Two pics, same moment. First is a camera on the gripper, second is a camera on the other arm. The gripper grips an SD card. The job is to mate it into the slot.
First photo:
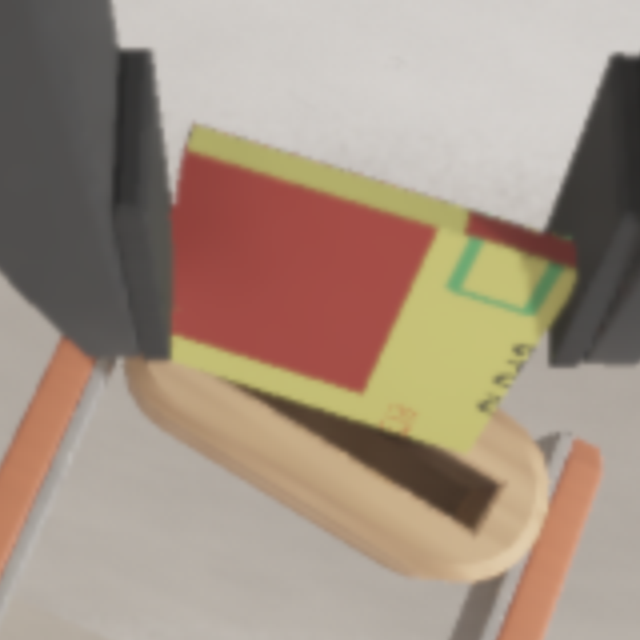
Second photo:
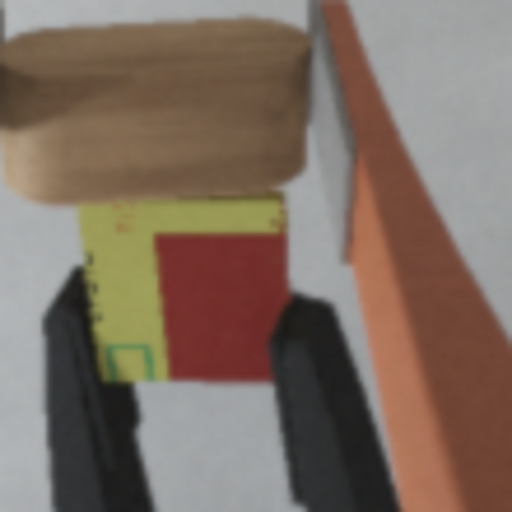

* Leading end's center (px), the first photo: [309, 391]
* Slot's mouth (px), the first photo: [335, 414]
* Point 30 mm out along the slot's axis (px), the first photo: [395, 379]
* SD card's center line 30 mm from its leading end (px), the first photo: [379, 211]
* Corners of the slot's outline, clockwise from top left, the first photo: [198, 298], [501, 483], [473, 532], [169, 345]
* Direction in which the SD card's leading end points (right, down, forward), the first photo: [-0.09, 0.44, 0.89]
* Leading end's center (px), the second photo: [180, 195]
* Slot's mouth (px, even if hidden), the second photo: [157, 177]
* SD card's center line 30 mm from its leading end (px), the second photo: [196, 366]
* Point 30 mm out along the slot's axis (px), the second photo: [158, 398]
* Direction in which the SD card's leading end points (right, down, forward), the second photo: [-0.08, -0.78, -0.62]
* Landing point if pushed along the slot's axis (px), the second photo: [180, 175]
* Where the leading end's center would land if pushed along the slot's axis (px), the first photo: [306, 394]
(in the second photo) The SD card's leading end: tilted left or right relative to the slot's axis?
Left
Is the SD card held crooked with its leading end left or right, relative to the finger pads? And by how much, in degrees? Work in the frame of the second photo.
Right, 7 deg
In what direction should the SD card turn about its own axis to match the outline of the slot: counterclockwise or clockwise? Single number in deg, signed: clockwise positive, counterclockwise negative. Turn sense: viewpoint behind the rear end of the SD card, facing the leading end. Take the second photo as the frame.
13
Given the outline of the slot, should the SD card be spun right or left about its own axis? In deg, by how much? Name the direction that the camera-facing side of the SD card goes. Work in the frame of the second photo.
Right, 13 deg
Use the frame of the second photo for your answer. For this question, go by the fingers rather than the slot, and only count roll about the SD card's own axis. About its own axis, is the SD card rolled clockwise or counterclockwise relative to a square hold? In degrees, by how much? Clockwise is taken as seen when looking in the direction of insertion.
Clockwise, 15 deg
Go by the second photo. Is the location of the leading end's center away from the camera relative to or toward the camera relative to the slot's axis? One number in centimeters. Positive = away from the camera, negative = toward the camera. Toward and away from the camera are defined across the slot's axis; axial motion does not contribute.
0.05
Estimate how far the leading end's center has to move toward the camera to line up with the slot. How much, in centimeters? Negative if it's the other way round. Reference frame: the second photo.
0.05
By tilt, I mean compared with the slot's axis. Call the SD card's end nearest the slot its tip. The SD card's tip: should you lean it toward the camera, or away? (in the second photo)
away
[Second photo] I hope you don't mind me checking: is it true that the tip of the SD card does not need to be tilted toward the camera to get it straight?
Yes
